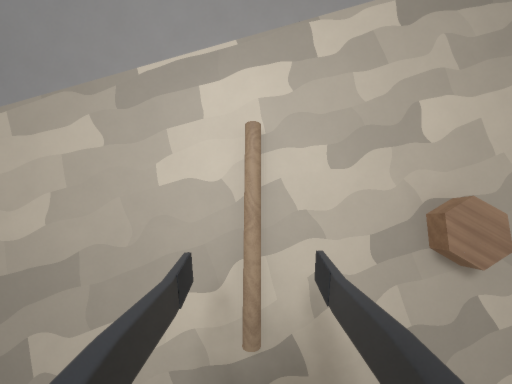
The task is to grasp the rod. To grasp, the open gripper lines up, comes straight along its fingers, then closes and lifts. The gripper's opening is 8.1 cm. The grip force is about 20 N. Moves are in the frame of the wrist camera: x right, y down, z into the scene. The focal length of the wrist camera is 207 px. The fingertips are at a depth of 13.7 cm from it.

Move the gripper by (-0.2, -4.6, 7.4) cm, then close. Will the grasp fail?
No
